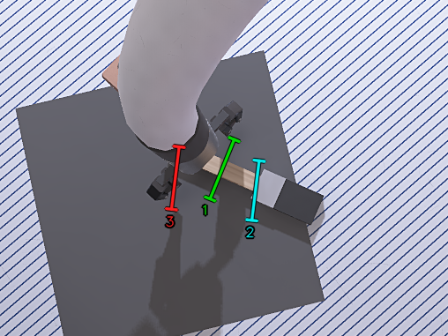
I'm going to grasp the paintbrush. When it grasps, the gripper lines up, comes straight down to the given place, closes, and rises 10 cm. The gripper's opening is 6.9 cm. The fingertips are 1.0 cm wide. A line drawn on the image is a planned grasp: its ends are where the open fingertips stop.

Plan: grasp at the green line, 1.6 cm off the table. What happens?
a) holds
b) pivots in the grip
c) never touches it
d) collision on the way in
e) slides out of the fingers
c
